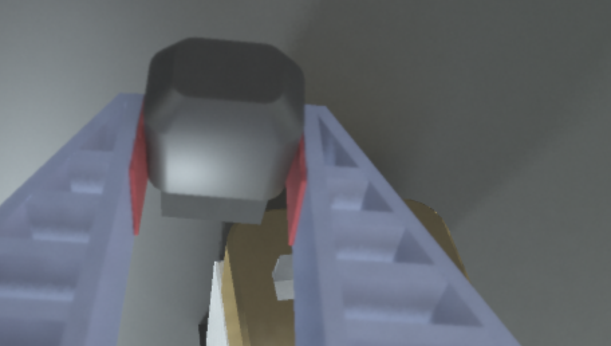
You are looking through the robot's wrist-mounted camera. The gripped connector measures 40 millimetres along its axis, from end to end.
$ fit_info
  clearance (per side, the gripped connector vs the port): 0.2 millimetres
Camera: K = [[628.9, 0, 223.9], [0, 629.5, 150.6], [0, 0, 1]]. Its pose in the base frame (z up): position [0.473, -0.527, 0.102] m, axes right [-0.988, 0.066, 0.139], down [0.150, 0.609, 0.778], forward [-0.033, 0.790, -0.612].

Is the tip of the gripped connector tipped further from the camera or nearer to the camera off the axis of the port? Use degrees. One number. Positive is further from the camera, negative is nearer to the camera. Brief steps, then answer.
Tip at (213, 193)
30 mm back along its center line: (223, 109)
If it were straight, that would be at (221, 88)
The difference has a component of 18.8 px nearer to the camera
At about 4.55 px/mm, that's 18.8 / 4.55 = 4.1 mm
Its rear end leans asin(4.1 / 30) = 8° that way, so its tip points further from the camera
Answer: +8

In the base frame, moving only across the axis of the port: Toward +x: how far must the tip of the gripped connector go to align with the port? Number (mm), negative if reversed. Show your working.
Move to the right ≈ 25.4 mm, along [-0.92, 0.12, 0.37]
Move further from the camera ≈ 10.3 mm, along [-0.36, 0.05, -0.93]
x: 25.4 × -0.92 + 10.3 × -0.36 = -27.1 mm
Answer: -27.1

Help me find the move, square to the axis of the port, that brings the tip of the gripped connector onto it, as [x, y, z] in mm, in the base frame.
[-27.2, 3.5, -0.3]

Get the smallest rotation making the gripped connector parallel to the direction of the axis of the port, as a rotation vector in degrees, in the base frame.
[8, -1, -1]

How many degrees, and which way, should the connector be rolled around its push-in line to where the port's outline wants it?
11° counterclockwise.

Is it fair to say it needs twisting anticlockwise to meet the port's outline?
Yes

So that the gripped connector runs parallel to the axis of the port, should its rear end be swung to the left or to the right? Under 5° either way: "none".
none

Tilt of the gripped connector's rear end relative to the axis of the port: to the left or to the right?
Right

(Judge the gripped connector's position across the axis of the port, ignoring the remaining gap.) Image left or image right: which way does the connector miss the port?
Image left

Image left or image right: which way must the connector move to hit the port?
Image right

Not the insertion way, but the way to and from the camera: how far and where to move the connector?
10.3 mm farther from the camera
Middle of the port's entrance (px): (310, 274)
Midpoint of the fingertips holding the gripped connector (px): (220, 132)
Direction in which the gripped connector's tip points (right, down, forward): [-0.07, 0.50, 0.86]
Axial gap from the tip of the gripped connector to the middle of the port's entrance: 40.7 mm
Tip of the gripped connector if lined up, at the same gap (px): (343, 181)
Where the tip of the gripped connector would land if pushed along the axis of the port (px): (205, 285)
